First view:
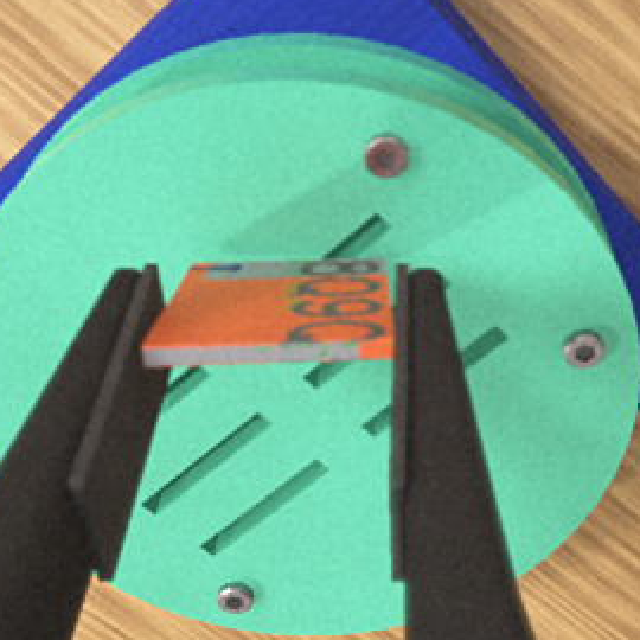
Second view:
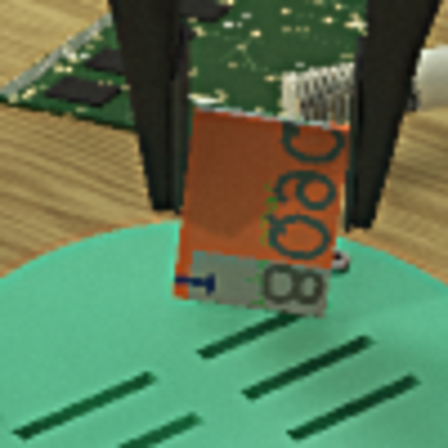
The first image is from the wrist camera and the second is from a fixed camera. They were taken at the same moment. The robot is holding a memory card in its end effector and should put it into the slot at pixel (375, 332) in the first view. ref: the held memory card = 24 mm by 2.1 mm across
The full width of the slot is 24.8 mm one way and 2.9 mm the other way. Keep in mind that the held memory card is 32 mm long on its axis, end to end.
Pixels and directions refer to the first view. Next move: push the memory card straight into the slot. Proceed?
No. Swing the memory card's back end 16° farther from the camera, pivoting on its leading end. Roll it 42° counterclockwise, as seen from its back end. Move the memory card 11.8 mm right and 9.8 mm farther from the camera. Then guide it straight in.
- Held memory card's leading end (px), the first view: (289, 267)
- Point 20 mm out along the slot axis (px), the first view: (372, 430)
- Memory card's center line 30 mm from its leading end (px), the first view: (270, 346)
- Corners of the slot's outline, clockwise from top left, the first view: (301, 377), (438, 270), (452, 284), (316, 390)
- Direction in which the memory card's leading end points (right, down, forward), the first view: [-0.06, -0.21, 0.97]
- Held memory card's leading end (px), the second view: (248, 305)
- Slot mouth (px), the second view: (309, 367)
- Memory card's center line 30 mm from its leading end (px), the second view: (272, 129)
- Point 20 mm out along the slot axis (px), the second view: (318, 267)
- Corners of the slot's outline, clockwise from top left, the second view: (239, 391), (366, 334), (377, 343), (251, 401)
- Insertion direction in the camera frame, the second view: [-0.16, 0.77, 0.62]
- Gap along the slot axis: 1.9 mm
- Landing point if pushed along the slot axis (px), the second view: (248, 315)
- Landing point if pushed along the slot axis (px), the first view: (291, 260)
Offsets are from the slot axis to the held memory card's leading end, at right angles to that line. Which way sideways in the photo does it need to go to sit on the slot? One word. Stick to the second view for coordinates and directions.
right
